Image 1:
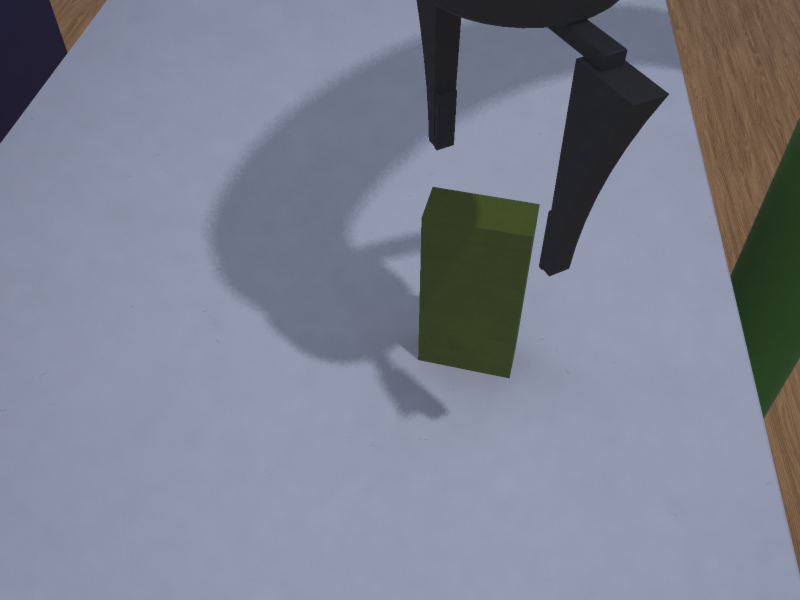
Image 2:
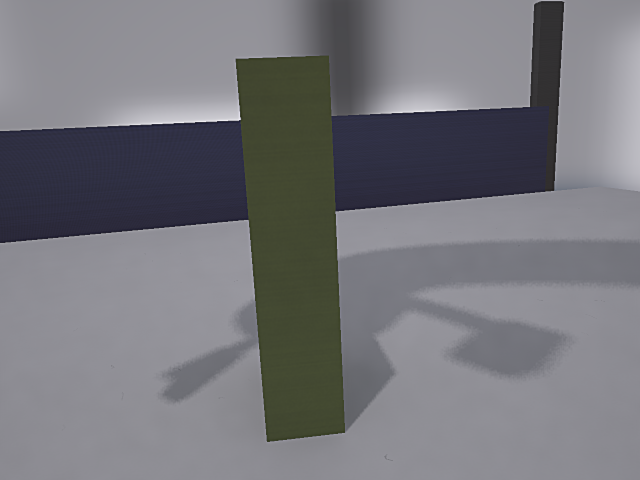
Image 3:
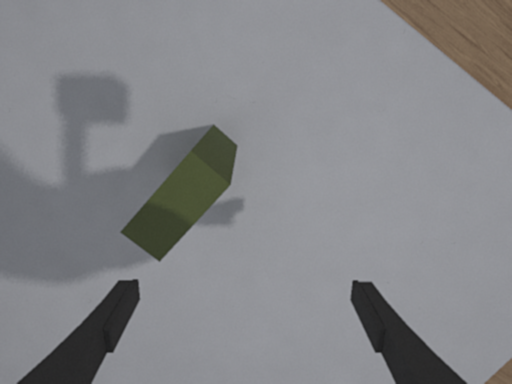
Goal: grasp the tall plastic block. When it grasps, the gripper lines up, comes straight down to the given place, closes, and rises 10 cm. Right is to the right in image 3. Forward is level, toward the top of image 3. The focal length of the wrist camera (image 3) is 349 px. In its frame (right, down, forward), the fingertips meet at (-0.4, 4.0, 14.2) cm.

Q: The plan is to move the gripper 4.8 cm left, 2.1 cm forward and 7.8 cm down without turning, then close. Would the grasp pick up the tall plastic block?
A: Yes.
